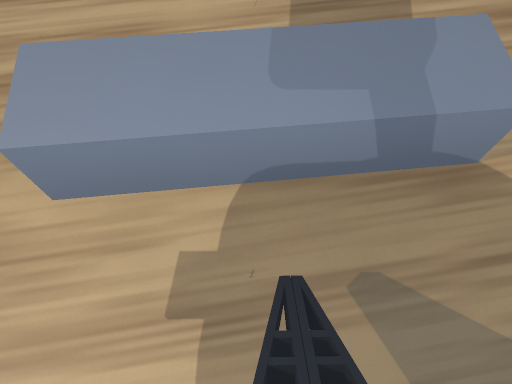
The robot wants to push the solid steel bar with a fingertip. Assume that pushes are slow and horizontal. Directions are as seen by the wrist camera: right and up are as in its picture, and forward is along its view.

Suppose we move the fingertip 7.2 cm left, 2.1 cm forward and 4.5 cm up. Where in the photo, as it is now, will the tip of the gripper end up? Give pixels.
[37, 113]

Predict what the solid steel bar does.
It slides, and turns clockwise by about 10° (seen from above).
